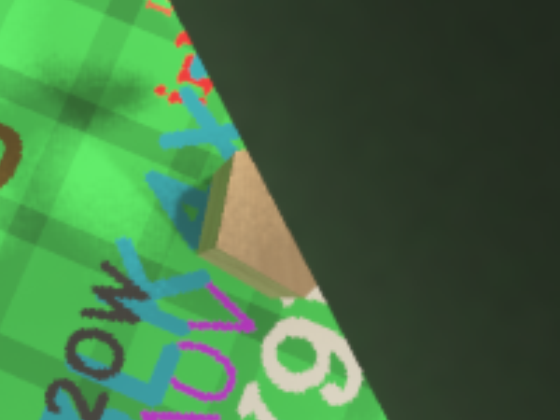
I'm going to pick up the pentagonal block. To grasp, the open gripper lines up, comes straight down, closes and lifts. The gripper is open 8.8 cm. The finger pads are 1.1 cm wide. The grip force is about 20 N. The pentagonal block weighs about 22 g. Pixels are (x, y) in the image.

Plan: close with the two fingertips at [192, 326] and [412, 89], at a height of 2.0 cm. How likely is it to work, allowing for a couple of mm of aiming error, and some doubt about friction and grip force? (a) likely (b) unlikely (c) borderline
a
